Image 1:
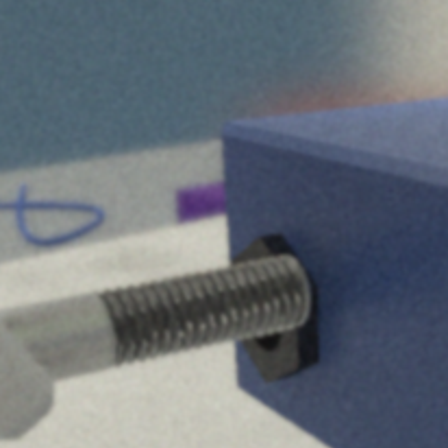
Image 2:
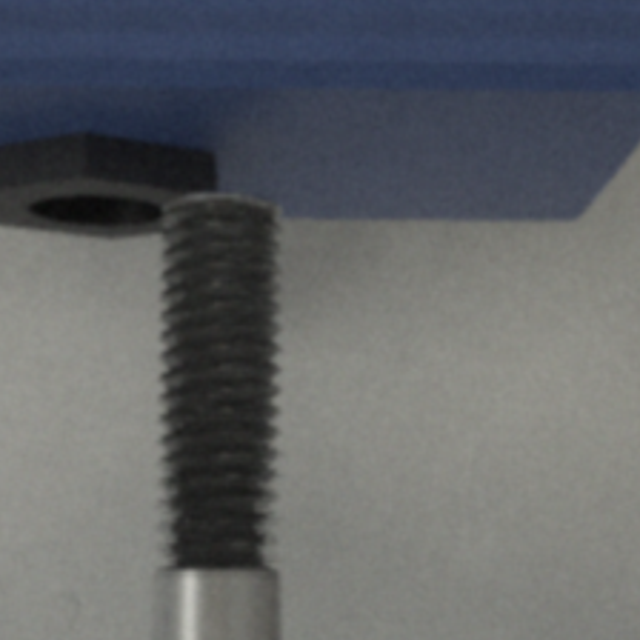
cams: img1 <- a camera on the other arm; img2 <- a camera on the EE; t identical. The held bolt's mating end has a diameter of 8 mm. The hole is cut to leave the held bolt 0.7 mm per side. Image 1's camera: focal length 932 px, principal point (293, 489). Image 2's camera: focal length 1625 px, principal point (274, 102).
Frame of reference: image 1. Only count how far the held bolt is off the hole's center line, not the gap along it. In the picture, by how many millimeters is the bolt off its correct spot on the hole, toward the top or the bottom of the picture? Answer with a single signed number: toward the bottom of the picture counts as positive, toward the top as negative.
-1.7 mm
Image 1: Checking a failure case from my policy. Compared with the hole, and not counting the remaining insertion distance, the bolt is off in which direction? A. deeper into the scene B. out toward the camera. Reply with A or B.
B
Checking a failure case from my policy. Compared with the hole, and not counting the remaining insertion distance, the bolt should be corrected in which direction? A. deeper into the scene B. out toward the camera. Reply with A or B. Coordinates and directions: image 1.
A
